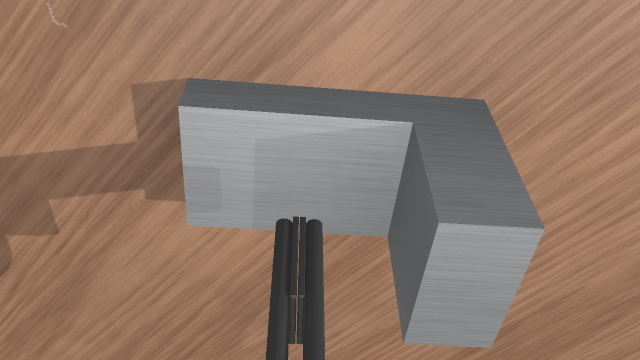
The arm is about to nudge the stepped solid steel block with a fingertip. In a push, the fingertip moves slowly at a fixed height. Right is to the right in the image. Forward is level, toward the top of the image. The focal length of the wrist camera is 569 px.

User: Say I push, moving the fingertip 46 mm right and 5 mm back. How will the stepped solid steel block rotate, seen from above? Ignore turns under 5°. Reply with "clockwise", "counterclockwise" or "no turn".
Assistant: no turn

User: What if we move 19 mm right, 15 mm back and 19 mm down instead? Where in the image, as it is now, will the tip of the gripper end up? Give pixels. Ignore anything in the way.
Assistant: [374, 230]

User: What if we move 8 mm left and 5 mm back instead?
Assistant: [261, 255]
